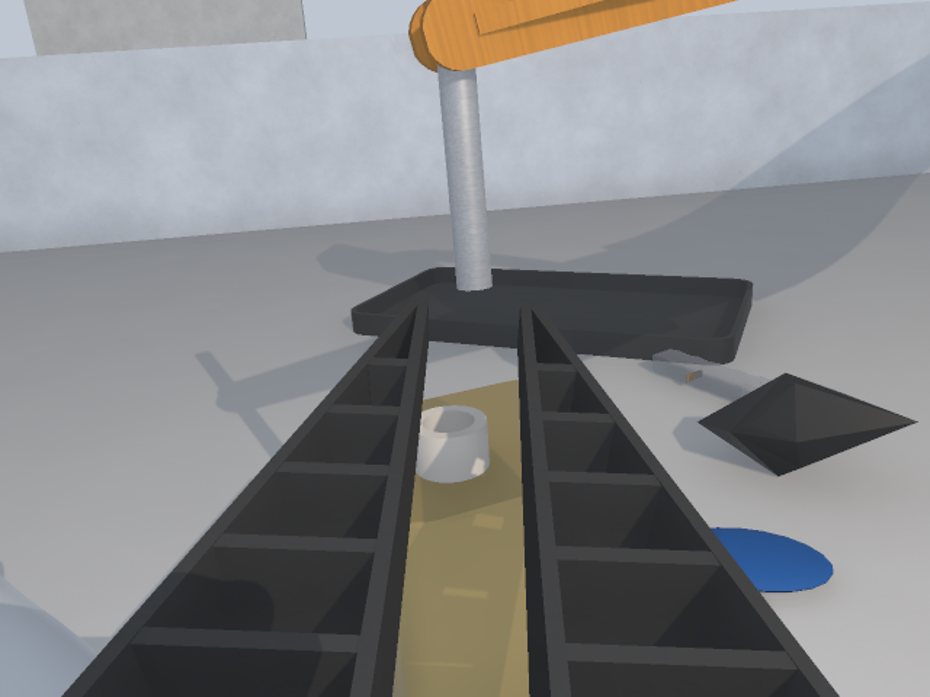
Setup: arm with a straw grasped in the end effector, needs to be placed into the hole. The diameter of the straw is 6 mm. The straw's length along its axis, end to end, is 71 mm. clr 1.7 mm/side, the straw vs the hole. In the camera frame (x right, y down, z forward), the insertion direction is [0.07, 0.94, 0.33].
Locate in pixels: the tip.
(474, 287)
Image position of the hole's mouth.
(448, 421)
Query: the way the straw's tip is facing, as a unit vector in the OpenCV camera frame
[0.09, 0.96, 0.27]
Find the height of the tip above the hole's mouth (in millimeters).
24.1 mm
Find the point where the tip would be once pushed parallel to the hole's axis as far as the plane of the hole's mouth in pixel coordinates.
(482, 416)
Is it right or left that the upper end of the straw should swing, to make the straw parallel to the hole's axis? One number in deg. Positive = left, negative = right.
-1
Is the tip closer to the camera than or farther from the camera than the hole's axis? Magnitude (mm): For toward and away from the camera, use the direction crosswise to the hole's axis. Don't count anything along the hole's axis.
farther, 1.0 mm
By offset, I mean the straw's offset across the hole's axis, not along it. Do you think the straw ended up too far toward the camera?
No
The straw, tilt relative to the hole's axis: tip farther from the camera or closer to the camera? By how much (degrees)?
closer, 4°
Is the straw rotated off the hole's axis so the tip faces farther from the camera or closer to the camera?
closer
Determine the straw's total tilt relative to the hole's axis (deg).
4°
